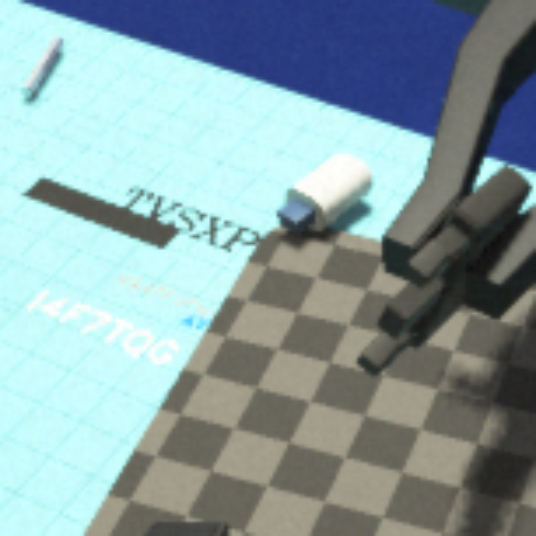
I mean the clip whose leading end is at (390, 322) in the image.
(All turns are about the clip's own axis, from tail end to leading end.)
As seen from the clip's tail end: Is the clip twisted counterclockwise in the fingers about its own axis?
yes
